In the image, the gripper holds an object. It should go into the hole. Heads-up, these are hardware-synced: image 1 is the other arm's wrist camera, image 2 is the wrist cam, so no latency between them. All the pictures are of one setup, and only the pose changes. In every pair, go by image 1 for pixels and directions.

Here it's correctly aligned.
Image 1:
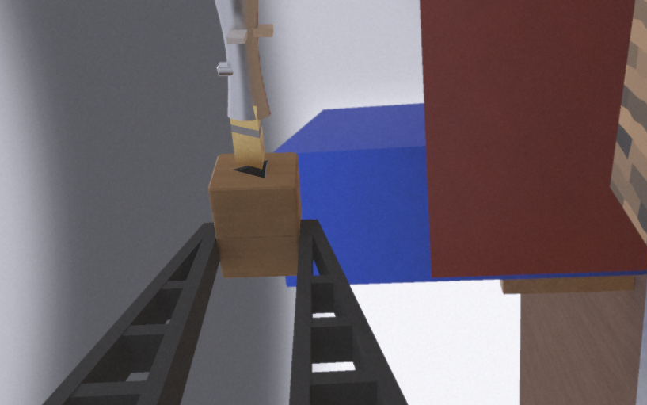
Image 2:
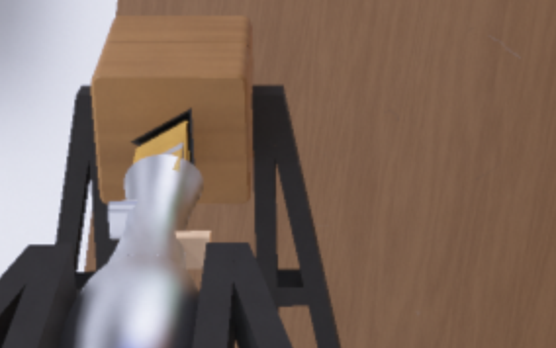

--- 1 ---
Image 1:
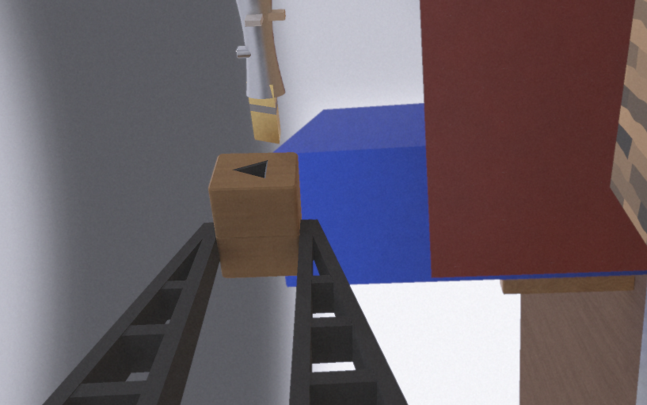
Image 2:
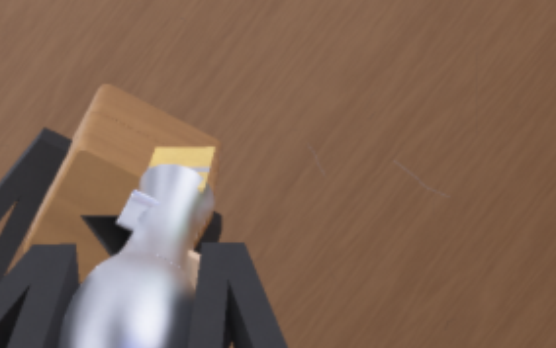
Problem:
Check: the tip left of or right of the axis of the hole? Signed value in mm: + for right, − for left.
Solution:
+4.5
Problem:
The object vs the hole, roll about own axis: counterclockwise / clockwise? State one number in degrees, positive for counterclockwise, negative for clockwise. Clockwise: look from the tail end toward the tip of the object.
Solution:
0
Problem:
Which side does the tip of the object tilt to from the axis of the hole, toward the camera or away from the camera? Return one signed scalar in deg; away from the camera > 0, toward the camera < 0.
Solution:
-1
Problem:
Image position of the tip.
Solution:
(271, 138)

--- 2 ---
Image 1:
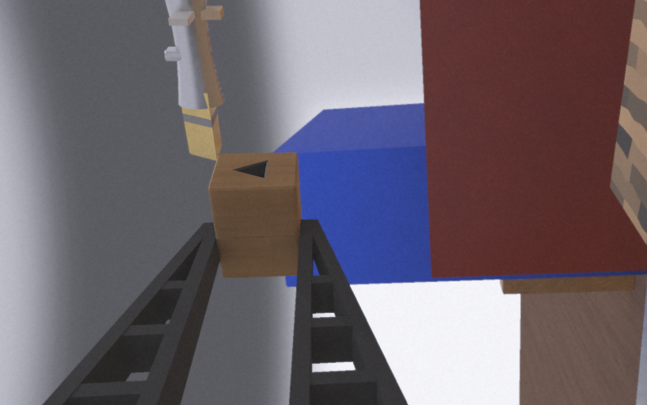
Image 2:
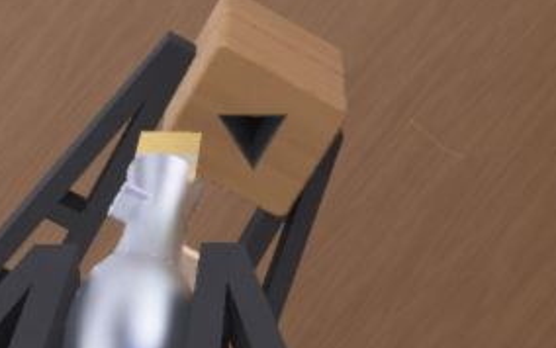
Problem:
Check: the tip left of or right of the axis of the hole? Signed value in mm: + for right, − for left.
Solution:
-9.1
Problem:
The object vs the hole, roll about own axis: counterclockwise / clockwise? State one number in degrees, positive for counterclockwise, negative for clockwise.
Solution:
-1
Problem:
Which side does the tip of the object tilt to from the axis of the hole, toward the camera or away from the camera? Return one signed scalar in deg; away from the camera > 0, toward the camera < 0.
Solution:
0
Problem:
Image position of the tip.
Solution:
(209, 153)

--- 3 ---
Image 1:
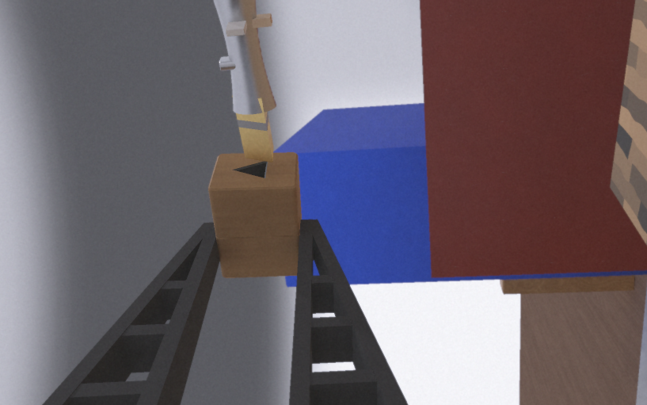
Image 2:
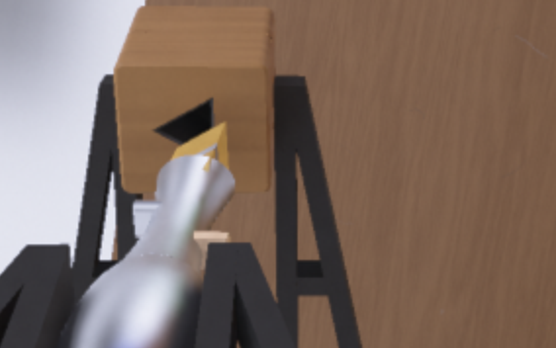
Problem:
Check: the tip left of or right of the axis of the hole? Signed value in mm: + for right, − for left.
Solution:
+2.2
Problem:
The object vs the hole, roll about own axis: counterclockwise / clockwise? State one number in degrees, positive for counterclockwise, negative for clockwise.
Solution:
+1
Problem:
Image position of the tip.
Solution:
(264, 156)

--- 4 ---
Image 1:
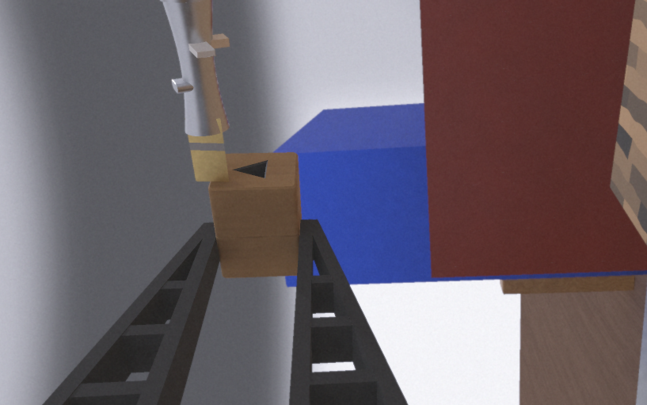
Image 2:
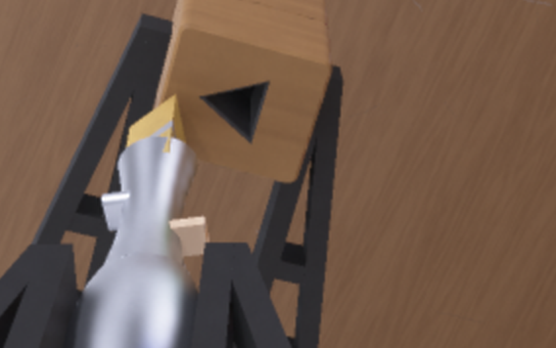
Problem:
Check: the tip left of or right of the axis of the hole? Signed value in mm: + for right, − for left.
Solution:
-8.8
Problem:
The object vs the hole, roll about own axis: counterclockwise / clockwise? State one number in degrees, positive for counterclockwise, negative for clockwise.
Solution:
+24
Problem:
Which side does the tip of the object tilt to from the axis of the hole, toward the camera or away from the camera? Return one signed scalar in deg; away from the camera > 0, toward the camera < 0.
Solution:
0
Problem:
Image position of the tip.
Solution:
(214, 177)

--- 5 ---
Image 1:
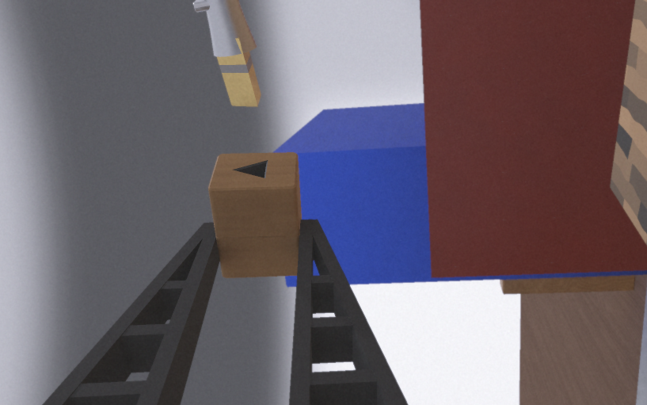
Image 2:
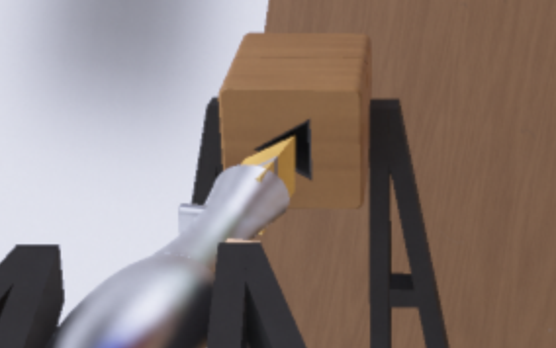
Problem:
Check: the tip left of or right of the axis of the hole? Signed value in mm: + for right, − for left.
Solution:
+0.5
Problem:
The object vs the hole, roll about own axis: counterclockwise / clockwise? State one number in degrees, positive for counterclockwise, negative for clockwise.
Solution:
-1
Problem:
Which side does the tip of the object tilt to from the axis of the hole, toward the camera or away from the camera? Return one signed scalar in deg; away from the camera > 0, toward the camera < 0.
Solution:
-3
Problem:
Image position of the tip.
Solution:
(250, 102)
